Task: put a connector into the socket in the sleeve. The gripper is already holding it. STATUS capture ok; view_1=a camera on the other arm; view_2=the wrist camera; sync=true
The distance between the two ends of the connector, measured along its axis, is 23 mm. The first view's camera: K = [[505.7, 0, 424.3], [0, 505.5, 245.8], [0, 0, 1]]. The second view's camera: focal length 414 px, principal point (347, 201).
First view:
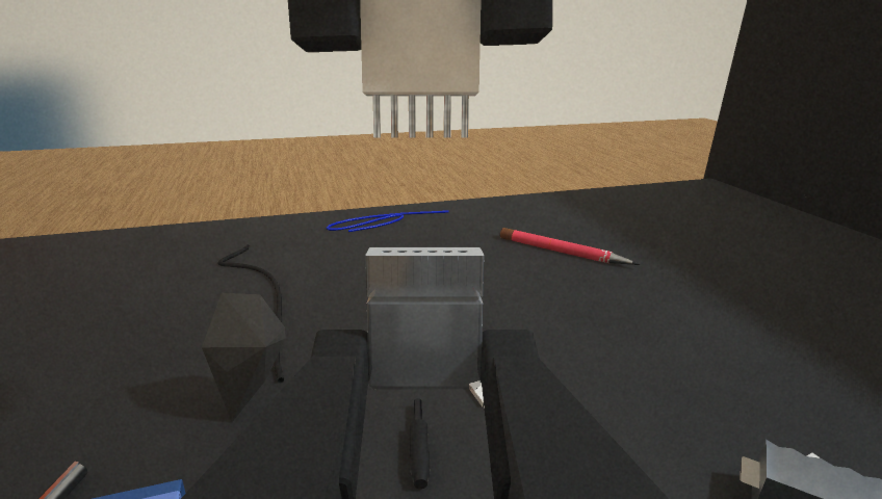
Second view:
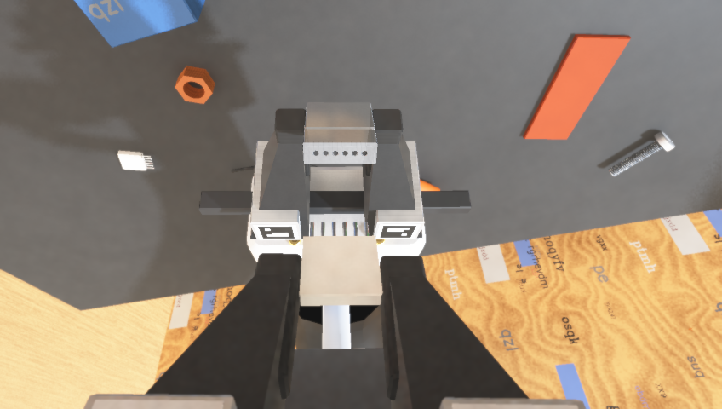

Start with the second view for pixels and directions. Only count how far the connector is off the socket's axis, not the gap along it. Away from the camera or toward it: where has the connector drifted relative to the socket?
Away from it

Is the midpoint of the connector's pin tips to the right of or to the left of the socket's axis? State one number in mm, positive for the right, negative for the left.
-0.8

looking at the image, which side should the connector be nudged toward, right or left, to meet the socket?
right

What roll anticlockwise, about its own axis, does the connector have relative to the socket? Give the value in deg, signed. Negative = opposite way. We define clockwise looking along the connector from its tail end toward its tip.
0
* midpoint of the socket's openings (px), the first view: (424, 251)
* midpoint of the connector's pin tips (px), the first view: (420, 137)
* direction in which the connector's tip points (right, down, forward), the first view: [0.00, 0.98, 0.20]
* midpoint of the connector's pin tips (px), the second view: (339, 223)
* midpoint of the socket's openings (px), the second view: (340, 153)
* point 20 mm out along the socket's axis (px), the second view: (342, 202)
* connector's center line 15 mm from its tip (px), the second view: (340, 271)
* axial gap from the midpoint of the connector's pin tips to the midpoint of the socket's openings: 18.6 mm
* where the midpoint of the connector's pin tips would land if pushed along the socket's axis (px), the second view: (337, 177)
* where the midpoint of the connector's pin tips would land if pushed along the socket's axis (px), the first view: (421, 262)
